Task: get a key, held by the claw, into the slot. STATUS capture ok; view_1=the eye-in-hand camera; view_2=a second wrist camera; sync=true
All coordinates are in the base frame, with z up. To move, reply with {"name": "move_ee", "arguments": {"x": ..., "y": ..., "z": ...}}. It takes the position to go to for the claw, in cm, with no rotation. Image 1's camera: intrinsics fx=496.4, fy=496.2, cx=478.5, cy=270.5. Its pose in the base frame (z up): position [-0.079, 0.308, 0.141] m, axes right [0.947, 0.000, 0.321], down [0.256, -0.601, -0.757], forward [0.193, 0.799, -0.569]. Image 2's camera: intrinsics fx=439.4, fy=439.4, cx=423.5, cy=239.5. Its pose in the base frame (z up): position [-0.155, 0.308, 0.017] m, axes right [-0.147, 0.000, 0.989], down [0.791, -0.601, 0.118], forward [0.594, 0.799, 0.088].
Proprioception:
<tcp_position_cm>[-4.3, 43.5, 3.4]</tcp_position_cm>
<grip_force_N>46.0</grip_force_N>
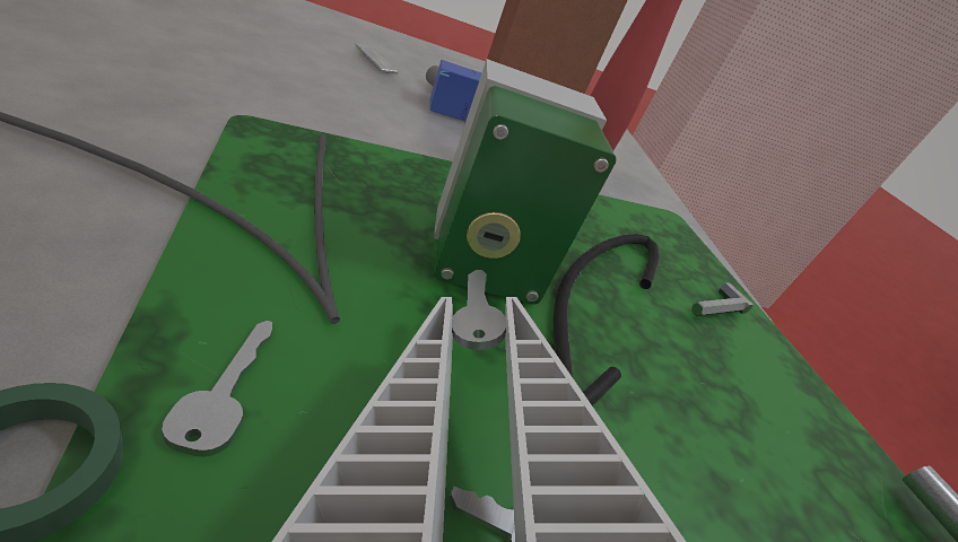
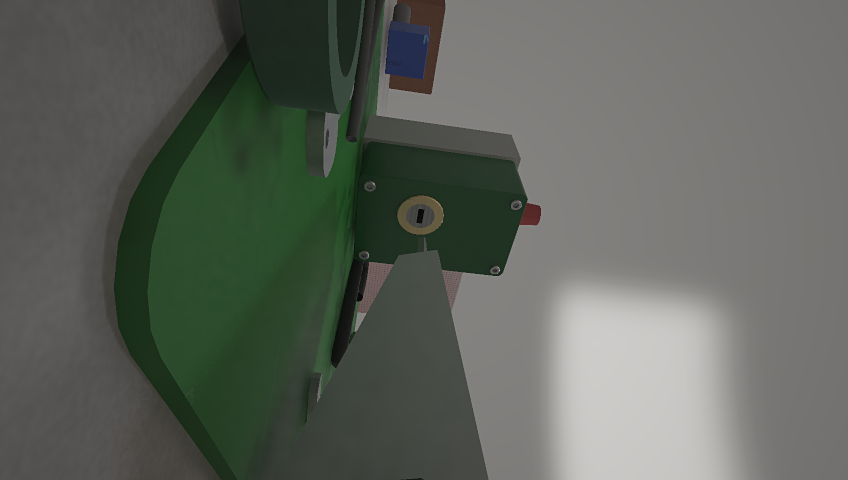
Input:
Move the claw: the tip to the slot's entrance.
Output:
{"name": "move_ee", "arguments": {"x": -3.6, "y": 46.4, "z": 3.4}}
